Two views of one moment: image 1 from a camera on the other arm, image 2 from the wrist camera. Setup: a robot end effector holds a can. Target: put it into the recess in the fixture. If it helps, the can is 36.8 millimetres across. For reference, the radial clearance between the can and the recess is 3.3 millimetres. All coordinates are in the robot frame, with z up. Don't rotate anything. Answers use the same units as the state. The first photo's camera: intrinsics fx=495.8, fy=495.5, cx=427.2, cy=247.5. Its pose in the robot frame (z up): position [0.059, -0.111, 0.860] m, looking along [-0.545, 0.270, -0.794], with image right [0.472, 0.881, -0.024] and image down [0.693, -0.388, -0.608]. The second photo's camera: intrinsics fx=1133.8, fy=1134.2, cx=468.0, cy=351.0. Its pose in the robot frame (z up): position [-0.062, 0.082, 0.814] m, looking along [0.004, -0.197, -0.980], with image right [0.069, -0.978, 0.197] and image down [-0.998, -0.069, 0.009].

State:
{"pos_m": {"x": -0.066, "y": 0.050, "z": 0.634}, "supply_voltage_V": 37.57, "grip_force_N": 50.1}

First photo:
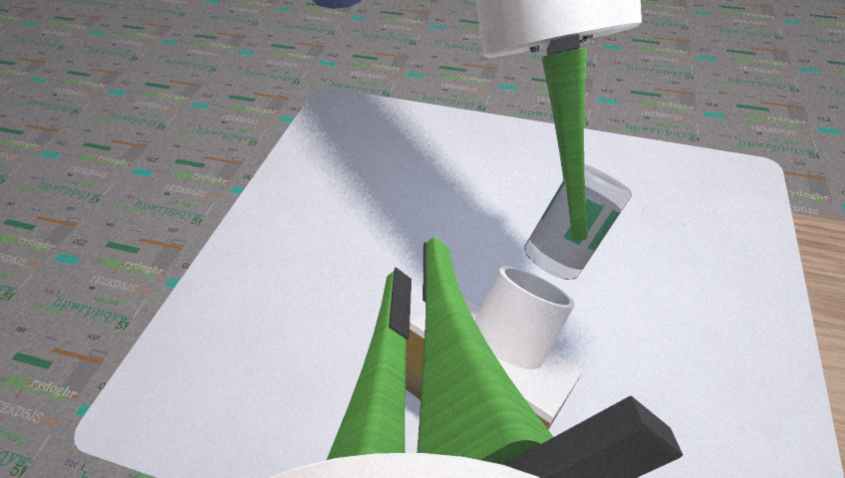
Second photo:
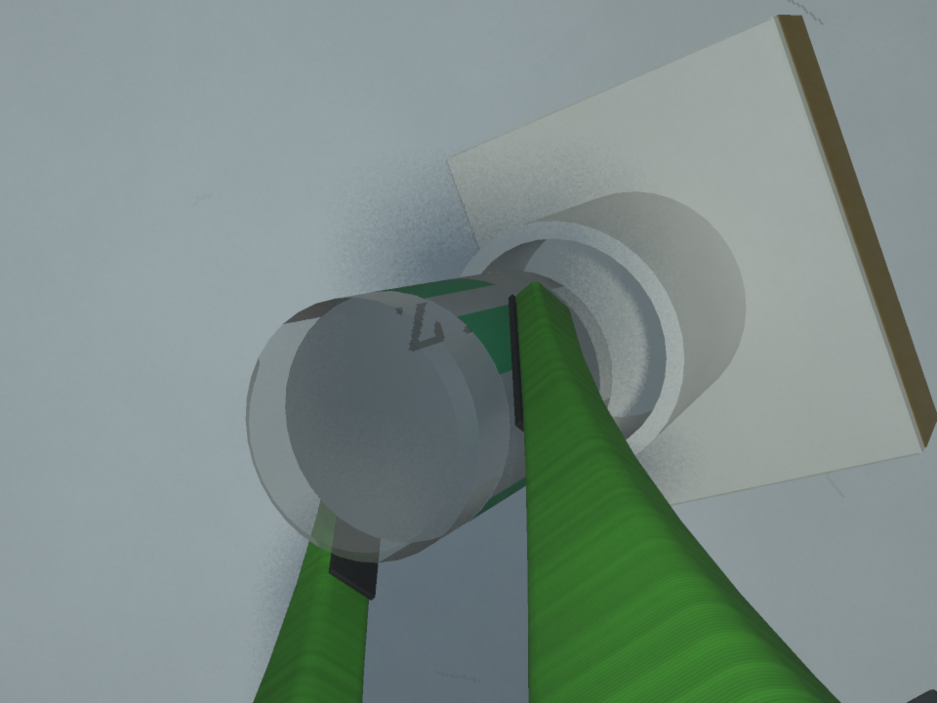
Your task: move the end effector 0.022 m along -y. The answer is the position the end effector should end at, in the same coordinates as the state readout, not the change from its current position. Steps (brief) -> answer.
Now at {"x": -0.066, "y": 0.050, "z": 0.634}
Move by {"x": 0.000, "y": -0.022, "z": 0.000}
x: -0.066 + 0.000 = -0.066
y: 0.050 - 0.022 = 0.028
z: 0.634 + 0.000 = 0.634
So: {"x": -0.066, "y": 0.028, "z": 0.634}
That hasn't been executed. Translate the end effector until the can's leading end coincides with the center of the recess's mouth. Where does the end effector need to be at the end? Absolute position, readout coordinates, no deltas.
{"x": -0.062, "y": 0.040, "z": 0.623}
